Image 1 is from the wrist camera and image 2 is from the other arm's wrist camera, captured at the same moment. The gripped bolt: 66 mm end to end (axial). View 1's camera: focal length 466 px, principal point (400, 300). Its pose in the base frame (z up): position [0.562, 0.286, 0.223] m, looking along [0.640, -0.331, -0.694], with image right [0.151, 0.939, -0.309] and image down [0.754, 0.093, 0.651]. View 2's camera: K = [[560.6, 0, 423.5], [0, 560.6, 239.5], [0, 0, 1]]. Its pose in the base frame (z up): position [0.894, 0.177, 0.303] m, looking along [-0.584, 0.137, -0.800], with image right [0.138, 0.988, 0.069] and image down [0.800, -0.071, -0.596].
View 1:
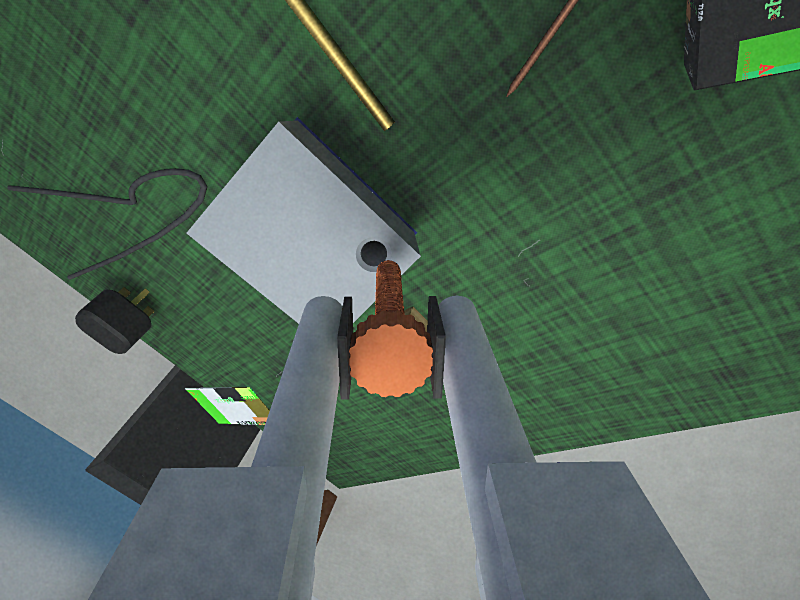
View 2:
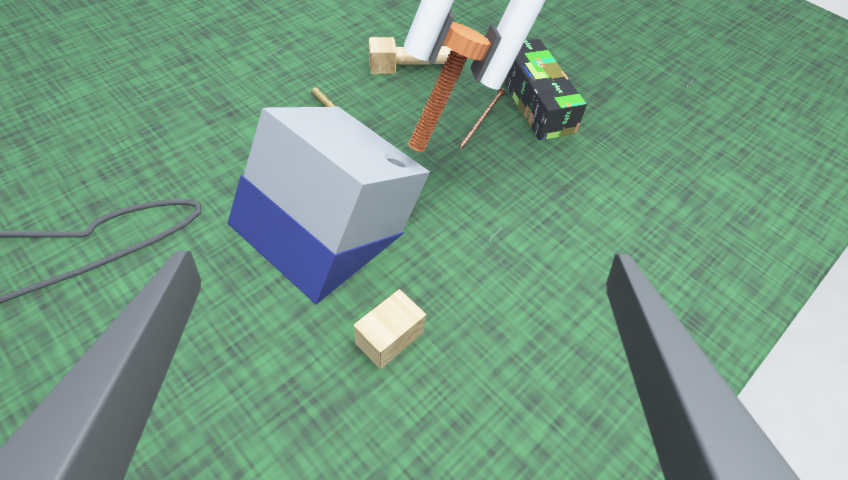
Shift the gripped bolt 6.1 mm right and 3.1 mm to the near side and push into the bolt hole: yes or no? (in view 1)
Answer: No. That move goes the wrong way. Swing the gripped bolt's rear end 4° to the near side, pivoting on its tip. Move the gripped bolt 6.1 mm left and 3.1 mm to the near side. Then guide it straight in.
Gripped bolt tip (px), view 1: (388, 271)
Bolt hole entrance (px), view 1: (373, 254)
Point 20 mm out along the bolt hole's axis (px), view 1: (373, 269)
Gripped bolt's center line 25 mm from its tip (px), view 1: (389, 297)
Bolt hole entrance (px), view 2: (397, 160)
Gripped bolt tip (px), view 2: (416, 147)
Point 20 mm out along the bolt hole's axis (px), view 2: (410, 128)
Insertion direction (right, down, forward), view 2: [-0.39, 0.80, 0.46]
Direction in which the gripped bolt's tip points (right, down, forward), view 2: [-0.39, 0.75, 0.53]
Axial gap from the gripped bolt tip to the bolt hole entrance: 12.2 mm
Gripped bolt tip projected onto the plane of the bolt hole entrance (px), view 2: (407, 166)
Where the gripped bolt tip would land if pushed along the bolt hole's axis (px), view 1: (388, 262)
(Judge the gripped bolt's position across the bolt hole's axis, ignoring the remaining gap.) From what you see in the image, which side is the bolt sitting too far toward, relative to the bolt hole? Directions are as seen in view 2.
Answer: The right
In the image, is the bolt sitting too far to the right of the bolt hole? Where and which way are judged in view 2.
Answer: Yes
